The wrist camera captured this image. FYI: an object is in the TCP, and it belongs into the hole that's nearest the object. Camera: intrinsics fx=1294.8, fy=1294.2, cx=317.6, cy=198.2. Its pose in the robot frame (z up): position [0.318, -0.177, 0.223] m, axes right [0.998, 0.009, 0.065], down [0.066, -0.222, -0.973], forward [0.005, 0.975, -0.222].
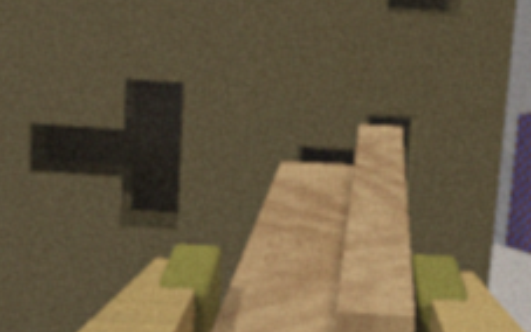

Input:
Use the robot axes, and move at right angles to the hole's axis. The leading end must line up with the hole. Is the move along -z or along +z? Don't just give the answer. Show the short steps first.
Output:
Move right ≈ 3.2 mm, along [1.00, 0.00, 0.07]
Move down in the image ≈ 4.4 mm, along [0.07, 0.00, -1.00]
z: 3.2 × 0.07 + 4.4 × -1.0 = -4.2 mm
So: -z
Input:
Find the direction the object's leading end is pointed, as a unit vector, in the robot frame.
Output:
[0.04, 1.00, 0.00]
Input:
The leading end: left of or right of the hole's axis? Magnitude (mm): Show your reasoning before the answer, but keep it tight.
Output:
Leading end at (339,182), hole at (353,169)
Gap along the axis ≈ 34.2 mm
Pushed straight in, it lands at (338,148)
Its miss has a component of 15.2 px left
Scale that way ≈ 4.74 px/mm
Offset = 15.2 / 4.74 = 3.2 mm
So: 3.2 mm left
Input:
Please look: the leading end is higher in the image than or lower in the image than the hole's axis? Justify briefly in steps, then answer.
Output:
Leading end at (339,182), hole at (353,169)
Gap along the axis ≈ 34.2 mm
Pushed straight in, it lands at (338,148)
Its miss has a component of 20.7 px up in the image
Scale that way ≈ 4.65 px/mm
Offset = 20.7 / 4.65 = 4.5 mm
So: higher
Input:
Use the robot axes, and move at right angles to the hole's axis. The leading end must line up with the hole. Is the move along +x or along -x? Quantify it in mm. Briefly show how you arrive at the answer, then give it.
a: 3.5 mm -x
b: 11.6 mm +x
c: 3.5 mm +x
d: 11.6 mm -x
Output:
Move right ≈ 3.2 mm, along [1.00, 0.00, 0.07]
Move down in the image ≈ 4.4 mm, along [0.07, 0.00, -1.00]
x: 3.2 × 1.0 + 4.4 × 0.07 = 3.5 mm
So: c
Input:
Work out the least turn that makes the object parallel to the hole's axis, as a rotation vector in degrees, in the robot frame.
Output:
[0, 0, 2]
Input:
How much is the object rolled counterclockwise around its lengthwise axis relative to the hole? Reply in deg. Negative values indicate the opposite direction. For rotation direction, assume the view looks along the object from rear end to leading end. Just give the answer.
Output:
1
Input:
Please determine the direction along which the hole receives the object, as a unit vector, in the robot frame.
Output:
[0.00, 1.00, 0.00]
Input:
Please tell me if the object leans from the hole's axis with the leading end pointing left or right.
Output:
right
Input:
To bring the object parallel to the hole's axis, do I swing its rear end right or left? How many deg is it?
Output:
2° right
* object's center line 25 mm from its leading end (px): (334,213)
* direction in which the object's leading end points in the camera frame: [0.05, -0.22, 0.97]
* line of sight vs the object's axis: 12°
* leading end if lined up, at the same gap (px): (356,205)
